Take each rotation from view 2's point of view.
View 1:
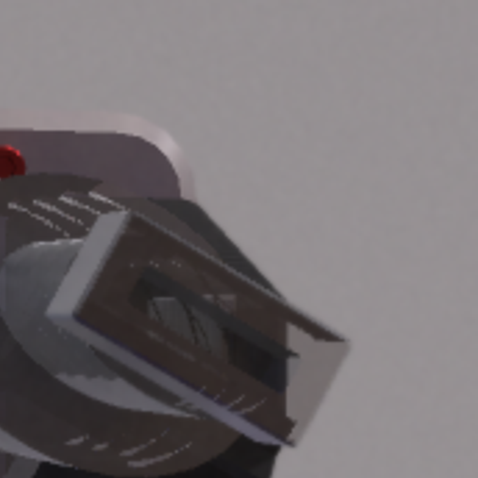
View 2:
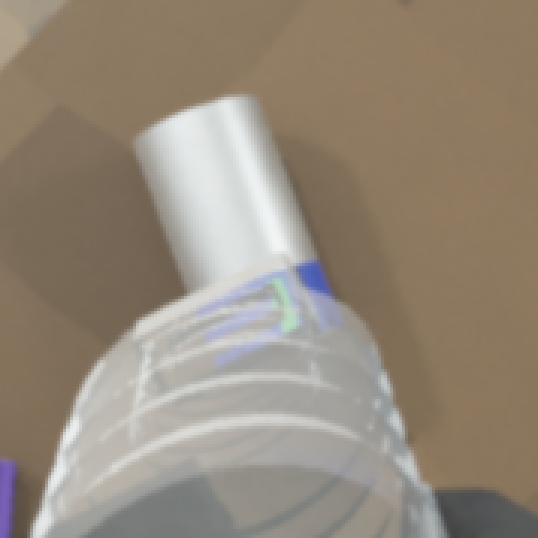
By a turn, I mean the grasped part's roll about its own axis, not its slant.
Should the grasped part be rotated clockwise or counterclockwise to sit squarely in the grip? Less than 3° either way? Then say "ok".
Clockwise
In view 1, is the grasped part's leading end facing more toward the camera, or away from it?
Toward
